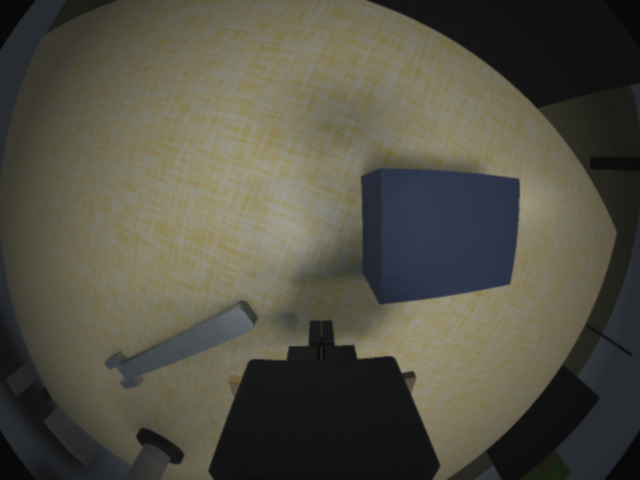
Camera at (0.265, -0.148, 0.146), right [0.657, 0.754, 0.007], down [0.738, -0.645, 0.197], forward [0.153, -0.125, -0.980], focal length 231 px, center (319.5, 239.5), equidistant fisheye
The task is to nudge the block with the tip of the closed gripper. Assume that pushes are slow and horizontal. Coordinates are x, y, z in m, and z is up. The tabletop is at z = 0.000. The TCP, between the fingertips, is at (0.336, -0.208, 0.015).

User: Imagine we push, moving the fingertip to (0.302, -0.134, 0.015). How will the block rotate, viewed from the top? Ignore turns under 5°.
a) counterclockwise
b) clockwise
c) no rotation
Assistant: b
